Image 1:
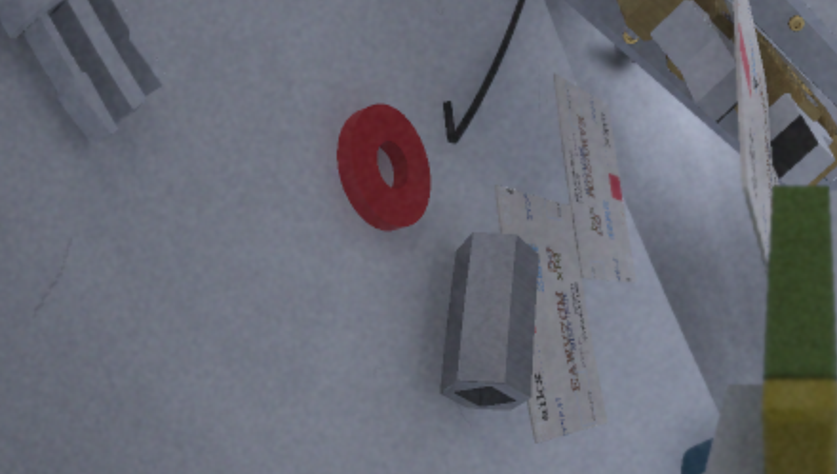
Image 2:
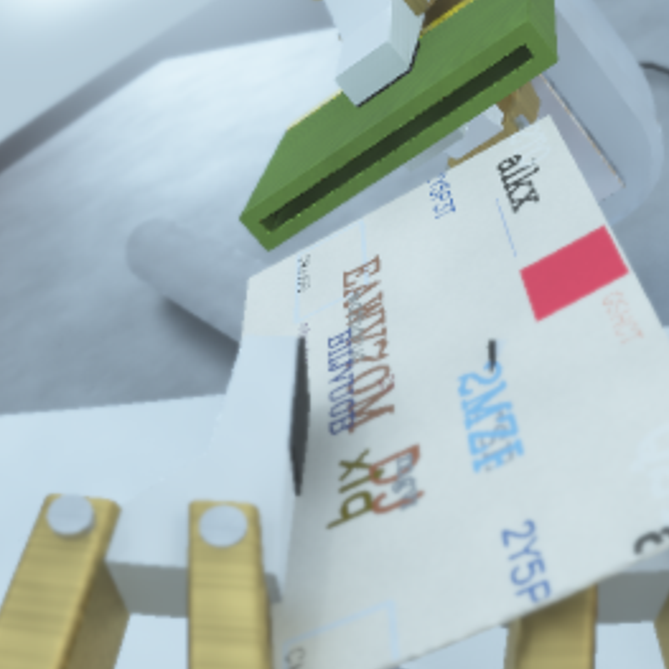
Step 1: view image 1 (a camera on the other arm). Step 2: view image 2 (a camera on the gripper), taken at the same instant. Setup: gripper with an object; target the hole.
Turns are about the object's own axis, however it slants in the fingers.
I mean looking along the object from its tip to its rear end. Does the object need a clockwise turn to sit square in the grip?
No
